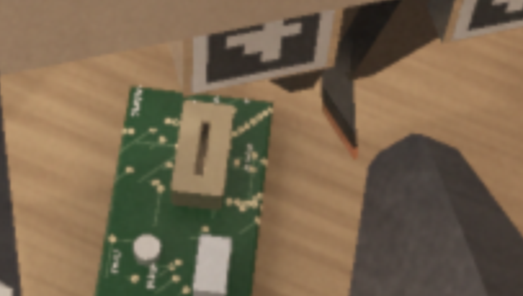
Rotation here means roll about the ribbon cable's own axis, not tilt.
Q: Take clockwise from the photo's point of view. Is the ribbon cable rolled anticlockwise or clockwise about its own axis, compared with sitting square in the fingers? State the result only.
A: Anticlockwise

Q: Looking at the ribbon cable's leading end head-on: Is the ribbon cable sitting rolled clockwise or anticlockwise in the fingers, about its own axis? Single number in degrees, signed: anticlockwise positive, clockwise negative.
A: -15

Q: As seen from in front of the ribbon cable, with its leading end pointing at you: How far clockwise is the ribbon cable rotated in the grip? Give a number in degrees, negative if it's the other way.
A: 15
